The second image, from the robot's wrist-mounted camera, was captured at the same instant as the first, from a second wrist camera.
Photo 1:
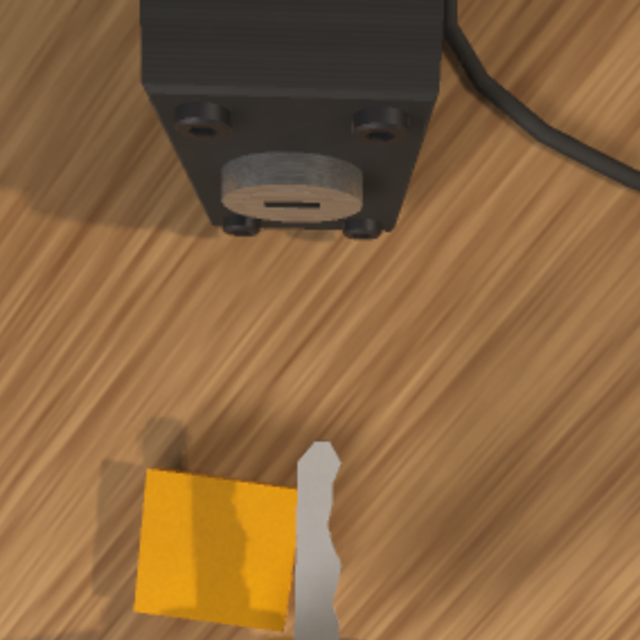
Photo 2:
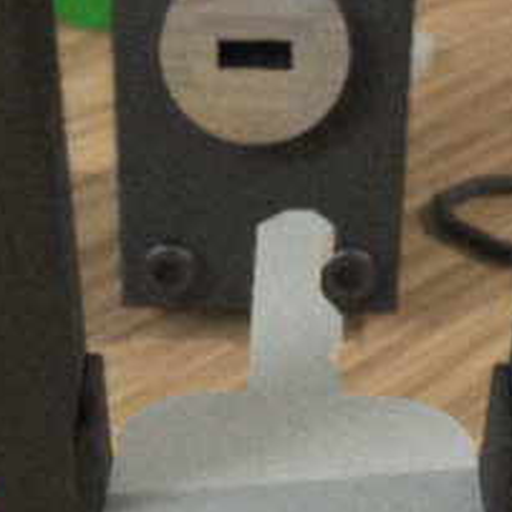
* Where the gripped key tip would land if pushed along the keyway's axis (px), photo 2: [303, 99]
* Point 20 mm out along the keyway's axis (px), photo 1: [289, 364]
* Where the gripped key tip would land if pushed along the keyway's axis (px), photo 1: [328, 214]

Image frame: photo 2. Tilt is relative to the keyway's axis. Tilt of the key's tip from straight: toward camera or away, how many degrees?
Toward, 2°
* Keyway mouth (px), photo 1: [292, 204]
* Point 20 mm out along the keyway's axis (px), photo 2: [247, 128]
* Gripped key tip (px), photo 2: [300, 224]

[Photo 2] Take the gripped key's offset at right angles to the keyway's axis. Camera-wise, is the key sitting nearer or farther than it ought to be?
farther

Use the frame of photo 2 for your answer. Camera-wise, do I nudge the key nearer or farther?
nearer

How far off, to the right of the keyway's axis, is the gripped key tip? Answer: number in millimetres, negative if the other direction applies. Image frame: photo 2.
5

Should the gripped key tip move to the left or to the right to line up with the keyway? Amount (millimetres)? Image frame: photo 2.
5 mm left
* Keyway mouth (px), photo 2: [254, 54]
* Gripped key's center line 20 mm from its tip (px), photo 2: [297, 344]
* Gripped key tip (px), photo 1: [322, 441]

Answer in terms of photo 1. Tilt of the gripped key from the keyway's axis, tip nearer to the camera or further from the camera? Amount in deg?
2° nearer

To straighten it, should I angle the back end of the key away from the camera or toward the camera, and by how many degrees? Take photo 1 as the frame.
Toward the camera, 2 degrees
